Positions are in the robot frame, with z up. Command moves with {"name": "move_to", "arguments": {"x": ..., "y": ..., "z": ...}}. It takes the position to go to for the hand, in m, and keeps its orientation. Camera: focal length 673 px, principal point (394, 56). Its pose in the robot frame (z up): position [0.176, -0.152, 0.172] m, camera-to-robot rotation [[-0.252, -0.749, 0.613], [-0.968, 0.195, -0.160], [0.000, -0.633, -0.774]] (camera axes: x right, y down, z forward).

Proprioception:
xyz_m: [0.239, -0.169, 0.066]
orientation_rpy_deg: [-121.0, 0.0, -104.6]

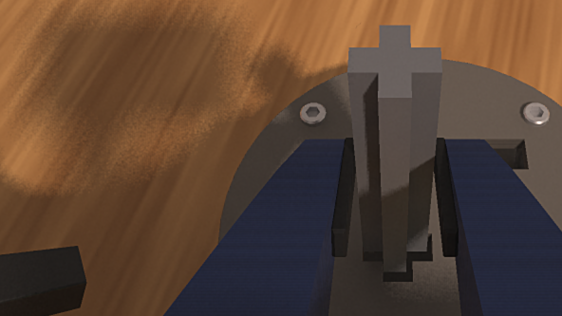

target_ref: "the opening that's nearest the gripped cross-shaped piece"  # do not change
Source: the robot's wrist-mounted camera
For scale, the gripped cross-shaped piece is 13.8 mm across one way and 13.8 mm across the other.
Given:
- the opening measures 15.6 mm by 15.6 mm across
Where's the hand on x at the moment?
0.239 m
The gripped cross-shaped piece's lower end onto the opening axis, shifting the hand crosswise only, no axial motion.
{"name": "move_to", "arguments": {"x": 0.239, "y": -0.170, "z": 0.066}}
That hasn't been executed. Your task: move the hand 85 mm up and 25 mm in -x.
{"name": "move_to", "arguments": {"x": 0.214, "y": -0.169, "z": 0.151}}
